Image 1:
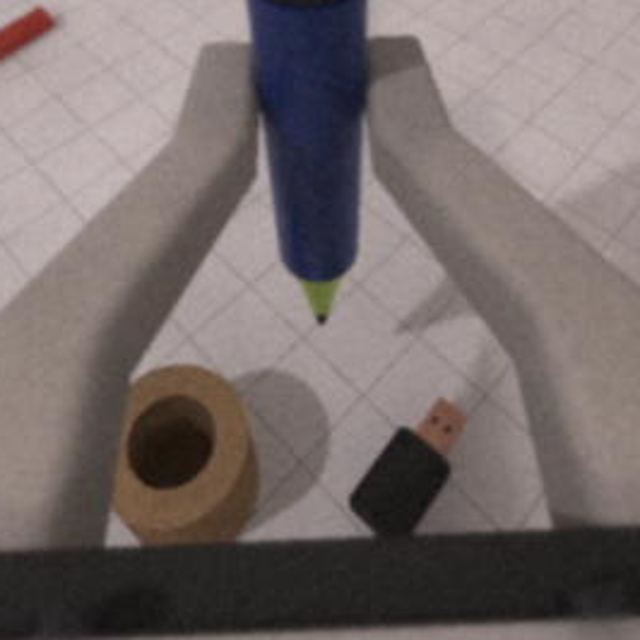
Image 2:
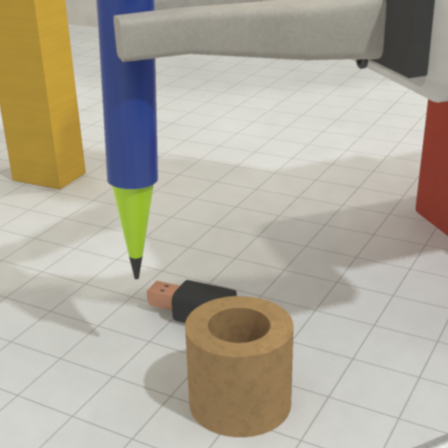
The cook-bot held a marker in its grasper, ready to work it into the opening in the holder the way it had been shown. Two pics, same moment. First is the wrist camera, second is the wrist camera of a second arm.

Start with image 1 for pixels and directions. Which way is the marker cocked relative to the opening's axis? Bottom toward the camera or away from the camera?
Away
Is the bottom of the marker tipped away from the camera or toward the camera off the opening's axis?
Away
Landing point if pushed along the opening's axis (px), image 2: [137, 286]
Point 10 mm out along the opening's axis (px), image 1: [162, 423]
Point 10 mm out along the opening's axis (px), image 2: [238, 296]
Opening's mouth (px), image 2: [239, 324]
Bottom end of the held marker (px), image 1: [321, 322]
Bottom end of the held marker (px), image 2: [136, 278]
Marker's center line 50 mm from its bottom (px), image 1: [316, 202]
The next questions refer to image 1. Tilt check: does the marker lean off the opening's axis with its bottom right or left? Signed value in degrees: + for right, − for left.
1
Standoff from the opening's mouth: 3 mm
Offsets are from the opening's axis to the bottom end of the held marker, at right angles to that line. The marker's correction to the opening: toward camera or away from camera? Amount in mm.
Toward camera, 14 mm.
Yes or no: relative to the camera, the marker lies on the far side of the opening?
Yes
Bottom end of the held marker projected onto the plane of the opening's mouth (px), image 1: [322, 328]
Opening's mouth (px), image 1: [171, 440]
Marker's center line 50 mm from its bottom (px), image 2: [130, 131]
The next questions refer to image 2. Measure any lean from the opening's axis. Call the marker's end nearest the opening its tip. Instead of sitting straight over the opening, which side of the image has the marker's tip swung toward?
Left
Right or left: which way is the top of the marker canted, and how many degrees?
Right, 2 degrees
